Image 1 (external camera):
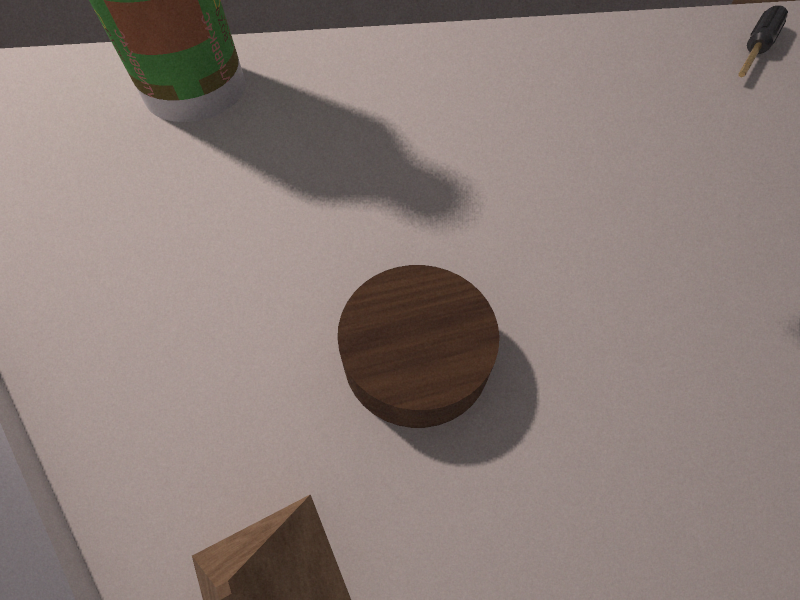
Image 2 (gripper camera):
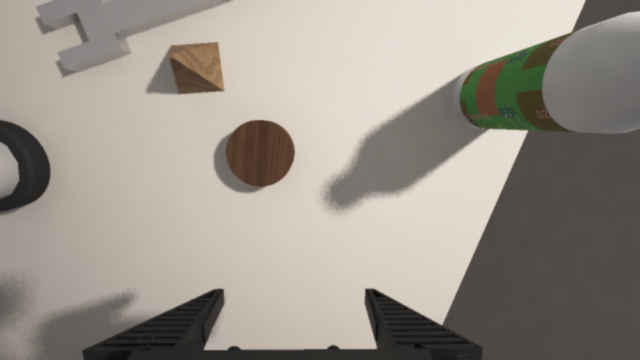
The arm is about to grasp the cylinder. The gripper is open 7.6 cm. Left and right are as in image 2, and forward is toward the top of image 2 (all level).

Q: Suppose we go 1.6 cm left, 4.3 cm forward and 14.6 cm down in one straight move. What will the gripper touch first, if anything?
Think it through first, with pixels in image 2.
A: Path of the gripper's tip: (294, 296) to (288, 172)
Height above the table: 15.6 cm to 1.0 cm
After 13.9 cm, a finger hits the cylinder at (248, 182).
Answer: The cylinder
